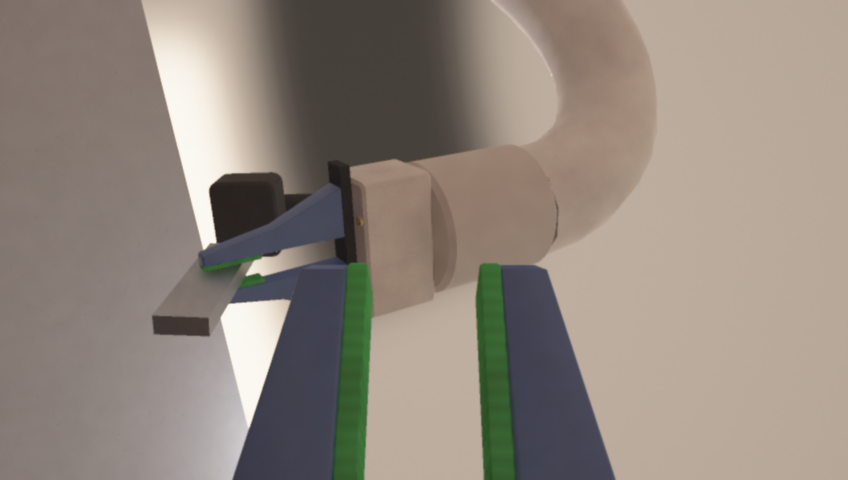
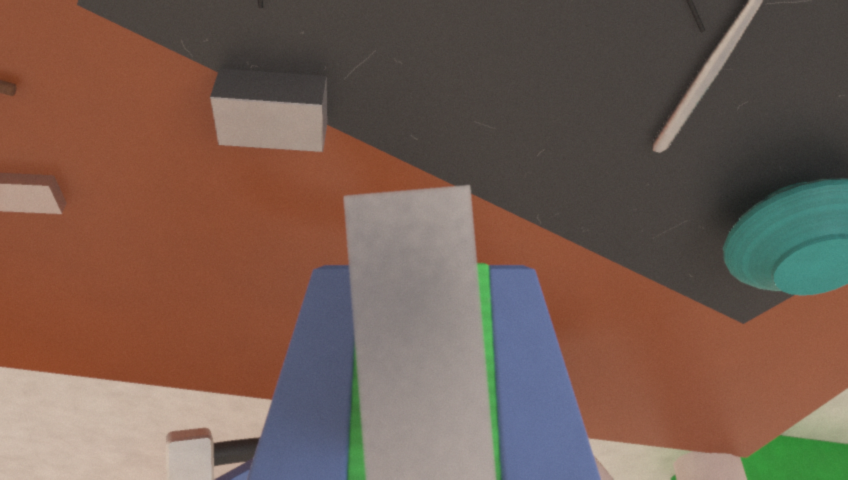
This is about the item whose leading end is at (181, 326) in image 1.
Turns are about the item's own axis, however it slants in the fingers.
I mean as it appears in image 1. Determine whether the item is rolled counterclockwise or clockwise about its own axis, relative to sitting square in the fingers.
Clockwise

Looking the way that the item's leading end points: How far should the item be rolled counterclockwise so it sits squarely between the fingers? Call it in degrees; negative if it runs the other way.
-5

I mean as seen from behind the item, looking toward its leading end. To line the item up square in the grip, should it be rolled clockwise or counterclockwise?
Clockwise

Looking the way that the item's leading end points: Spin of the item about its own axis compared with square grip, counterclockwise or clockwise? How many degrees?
Counterclockwise, 5 degrees
